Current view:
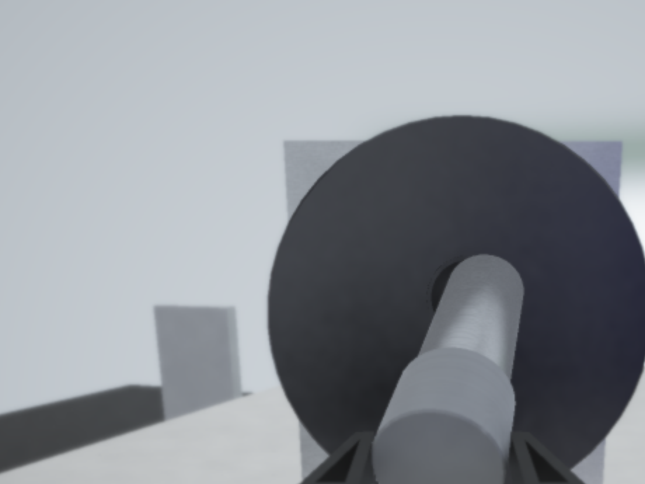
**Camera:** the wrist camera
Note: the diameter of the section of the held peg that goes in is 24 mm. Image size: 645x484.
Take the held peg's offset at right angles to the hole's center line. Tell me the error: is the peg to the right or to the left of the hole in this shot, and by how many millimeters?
To the right, 5 millimeters
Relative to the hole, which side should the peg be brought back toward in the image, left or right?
Left
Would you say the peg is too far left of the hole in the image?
No
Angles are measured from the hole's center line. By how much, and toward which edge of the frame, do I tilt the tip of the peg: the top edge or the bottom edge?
20° toward the bottom edge
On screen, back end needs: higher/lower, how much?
Higher, 20°
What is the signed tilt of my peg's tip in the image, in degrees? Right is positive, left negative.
11°
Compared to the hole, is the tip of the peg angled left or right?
Right.
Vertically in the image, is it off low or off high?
High
